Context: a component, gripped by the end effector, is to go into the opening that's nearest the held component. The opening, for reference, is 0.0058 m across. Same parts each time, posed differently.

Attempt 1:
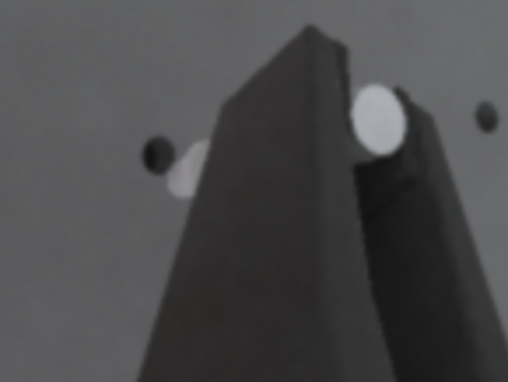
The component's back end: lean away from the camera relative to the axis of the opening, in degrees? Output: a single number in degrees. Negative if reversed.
3

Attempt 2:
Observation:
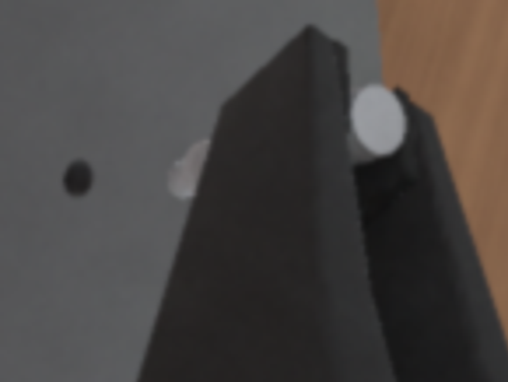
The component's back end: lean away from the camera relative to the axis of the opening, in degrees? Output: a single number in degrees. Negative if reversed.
-13

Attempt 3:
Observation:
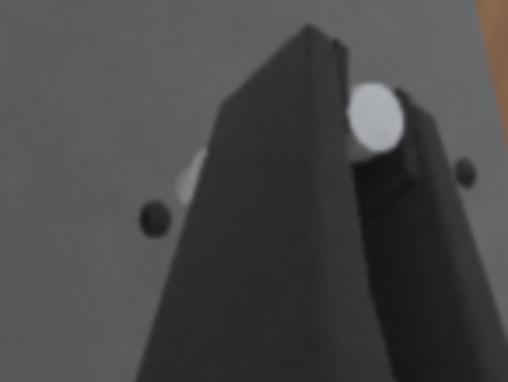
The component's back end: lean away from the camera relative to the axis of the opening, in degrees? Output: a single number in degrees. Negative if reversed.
-2

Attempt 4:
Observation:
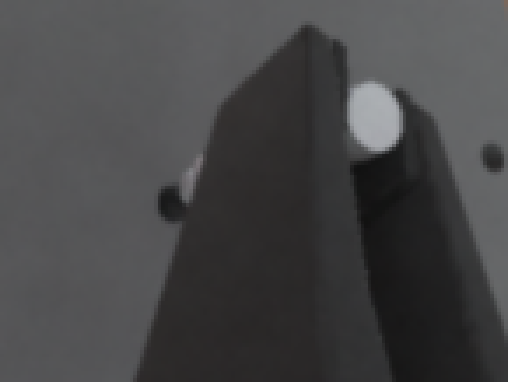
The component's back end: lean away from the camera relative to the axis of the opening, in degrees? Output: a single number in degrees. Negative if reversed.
-3

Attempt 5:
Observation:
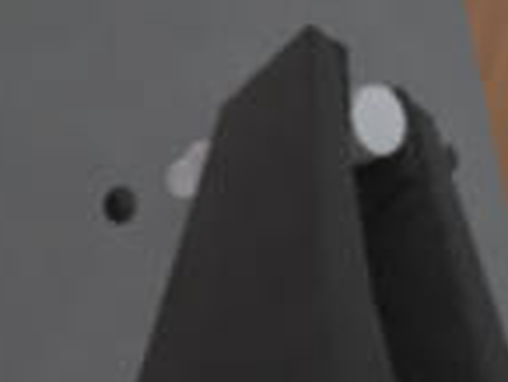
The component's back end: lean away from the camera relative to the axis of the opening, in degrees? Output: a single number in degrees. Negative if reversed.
4
